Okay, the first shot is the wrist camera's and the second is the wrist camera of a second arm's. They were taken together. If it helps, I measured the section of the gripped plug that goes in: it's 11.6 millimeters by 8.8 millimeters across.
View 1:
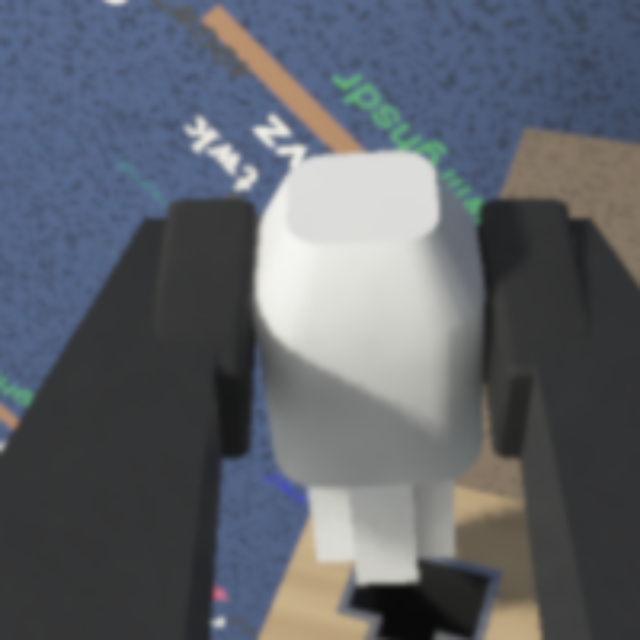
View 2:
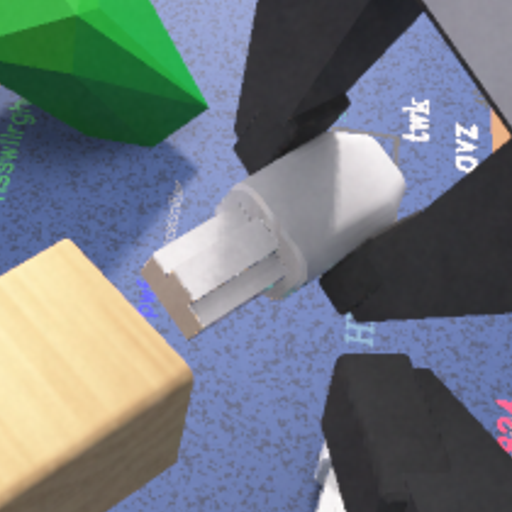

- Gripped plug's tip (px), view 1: [384, 527]
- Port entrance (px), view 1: [419, 592]
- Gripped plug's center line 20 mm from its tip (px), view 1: [373, 371]
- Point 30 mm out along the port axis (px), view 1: [407, 369]
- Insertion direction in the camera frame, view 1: [0.08, 0.79, 0.61]
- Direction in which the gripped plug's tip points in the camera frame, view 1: [0.07, 0.79, 0.62]
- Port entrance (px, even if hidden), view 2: [121, 354]
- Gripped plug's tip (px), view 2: [170, 298]
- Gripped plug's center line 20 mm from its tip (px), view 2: [282, 229]
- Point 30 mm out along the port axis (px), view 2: [292, 244]
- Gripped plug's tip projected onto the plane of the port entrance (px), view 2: [109, 337]
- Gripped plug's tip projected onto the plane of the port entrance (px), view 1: [390, 593]
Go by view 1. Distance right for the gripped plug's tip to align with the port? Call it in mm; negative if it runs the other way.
3
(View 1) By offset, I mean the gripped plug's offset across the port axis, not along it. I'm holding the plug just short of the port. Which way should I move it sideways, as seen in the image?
Right.
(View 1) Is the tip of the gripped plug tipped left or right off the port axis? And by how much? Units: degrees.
0°
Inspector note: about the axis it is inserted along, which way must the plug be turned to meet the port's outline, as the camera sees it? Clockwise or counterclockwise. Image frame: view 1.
clockwise
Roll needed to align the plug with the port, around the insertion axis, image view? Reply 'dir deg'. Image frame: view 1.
cw 19
